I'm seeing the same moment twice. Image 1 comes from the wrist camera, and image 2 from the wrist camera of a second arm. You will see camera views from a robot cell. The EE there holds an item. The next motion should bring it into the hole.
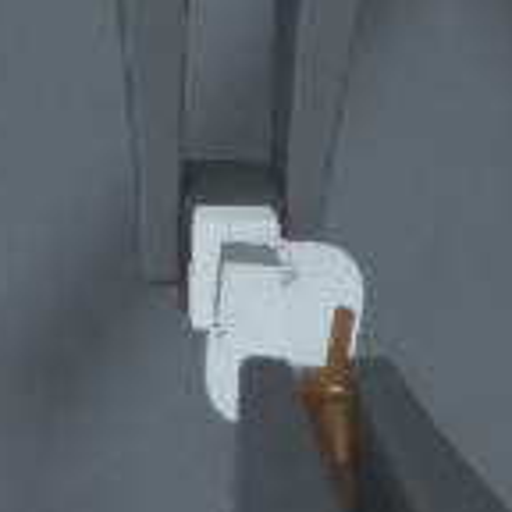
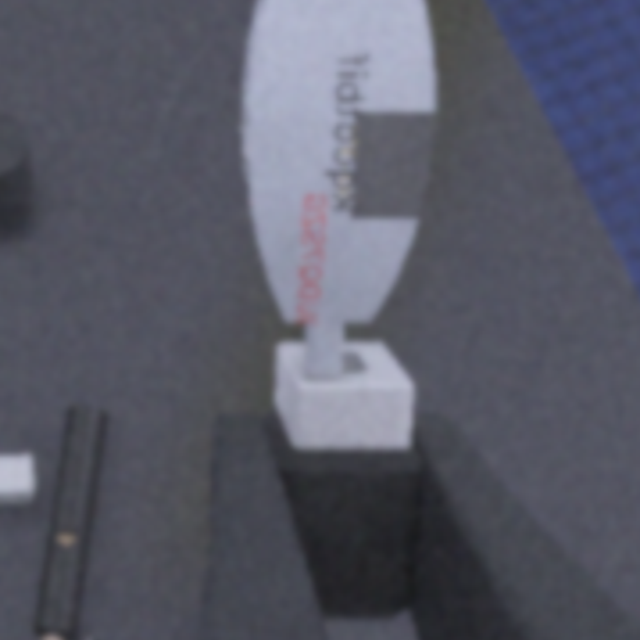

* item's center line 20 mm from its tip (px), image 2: (330, 152)
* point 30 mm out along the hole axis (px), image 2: (359, 40)
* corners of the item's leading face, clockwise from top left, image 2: (303, 355), (335, 356), (342, 377), (309, 376)
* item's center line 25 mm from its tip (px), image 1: (282, 335)
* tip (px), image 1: (255, 254)
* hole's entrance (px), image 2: (342, 361)
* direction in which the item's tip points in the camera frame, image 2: [0.01, 0.95, 0.31]
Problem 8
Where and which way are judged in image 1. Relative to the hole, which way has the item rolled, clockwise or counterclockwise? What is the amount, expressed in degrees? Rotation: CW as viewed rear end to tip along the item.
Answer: 4° clockwise
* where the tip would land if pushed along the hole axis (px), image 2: (322, 370)
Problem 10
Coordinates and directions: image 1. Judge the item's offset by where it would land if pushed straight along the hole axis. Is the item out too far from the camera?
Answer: No
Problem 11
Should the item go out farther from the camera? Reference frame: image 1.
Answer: Yes
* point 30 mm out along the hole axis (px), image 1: (261, 378)
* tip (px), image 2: (322, 366)
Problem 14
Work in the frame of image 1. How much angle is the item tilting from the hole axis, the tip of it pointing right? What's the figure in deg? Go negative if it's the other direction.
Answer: -1
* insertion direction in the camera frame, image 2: [0.00, 0.95, 0.31]
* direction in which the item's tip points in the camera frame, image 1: [-0.03, -0.43, 0.90]
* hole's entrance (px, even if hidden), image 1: (235, 277)
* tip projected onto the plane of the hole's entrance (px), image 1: (255, 253)
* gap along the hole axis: 0.4 mm
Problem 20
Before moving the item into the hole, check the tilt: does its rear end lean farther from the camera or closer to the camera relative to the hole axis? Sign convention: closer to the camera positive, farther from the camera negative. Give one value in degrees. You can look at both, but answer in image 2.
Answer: 0
